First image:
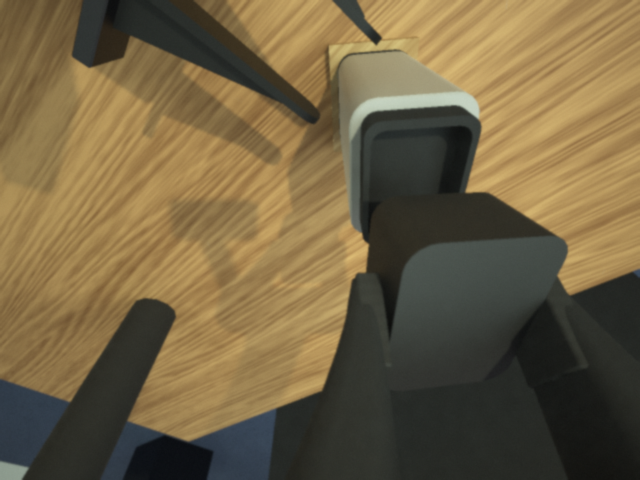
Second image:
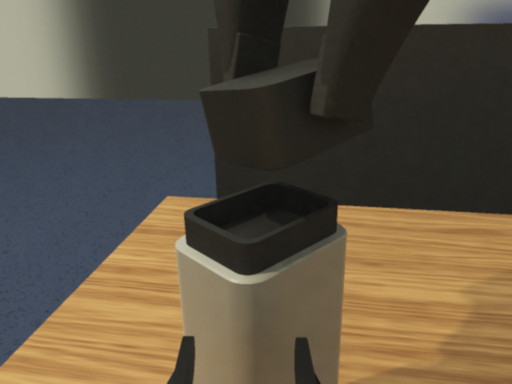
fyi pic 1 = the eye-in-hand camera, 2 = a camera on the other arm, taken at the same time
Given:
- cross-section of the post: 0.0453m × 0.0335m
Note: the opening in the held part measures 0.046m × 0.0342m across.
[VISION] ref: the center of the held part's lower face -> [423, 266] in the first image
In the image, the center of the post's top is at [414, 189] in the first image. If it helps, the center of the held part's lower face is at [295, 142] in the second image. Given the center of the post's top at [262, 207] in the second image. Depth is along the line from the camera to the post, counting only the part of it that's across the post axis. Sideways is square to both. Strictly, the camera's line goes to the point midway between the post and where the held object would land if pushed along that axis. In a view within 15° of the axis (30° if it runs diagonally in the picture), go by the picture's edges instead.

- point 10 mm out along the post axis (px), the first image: [422, 206]
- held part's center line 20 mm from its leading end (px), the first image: [456, 313]
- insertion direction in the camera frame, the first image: [0.01, -0.62, 0.78]
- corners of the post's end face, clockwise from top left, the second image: [177, 213], [274, 179], [344, 202], [245, 247]
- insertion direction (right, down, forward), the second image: [0.02, 0.93, 0.37]
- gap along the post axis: 19.1 mm
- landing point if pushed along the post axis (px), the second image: [294, 194]
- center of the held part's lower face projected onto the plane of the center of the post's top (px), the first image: [409, 230]
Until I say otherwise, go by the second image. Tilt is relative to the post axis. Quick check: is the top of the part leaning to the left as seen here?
Yes.
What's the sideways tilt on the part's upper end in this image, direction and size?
Left, 11°
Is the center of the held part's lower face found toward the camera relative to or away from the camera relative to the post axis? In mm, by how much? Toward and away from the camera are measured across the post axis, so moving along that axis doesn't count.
away, 12.0 mm
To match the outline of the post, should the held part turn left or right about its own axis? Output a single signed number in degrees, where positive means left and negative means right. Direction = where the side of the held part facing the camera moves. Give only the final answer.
-5
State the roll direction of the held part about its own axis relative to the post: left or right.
left
